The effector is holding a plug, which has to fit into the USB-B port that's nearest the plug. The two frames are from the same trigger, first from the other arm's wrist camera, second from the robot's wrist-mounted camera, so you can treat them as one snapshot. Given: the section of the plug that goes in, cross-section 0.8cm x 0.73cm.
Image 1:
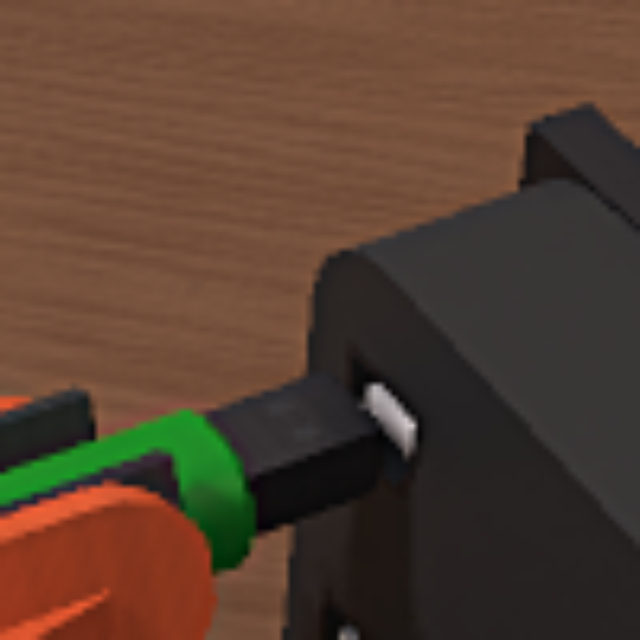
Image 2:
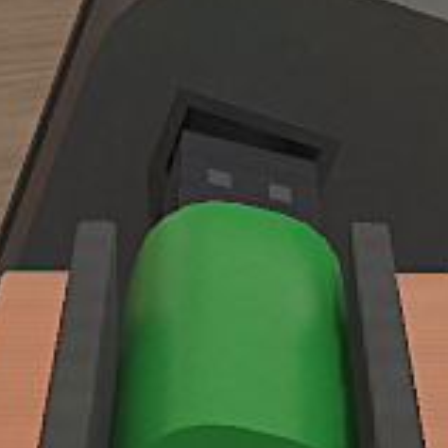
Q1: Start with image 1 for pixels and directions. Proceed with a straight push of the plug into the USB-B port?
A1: No. Turn the plug 5° clockwise, as seen from its back end. Then push it straight in.
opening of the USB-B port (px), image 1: [380, 426]
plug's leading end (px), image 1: [356, 434]
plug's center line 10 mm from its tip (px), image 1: [241, 477]
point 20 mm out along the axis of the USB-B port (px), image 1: [146, 512]
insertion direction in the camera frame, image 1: [0.87, -0.29, 0.40]
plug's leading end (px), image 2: [232, 198]
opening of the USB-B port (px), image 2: [233, 183]
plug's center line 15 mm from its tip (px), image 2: [232, 324]
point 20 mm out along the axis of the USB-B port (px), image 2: [232, 354]
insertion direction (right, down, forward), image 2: [0.01, -0.30, 0.95]
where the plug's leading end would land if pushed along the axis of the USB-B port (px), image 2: [233, 183]
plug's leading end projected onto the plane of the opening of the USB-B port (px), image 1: [380, 425]
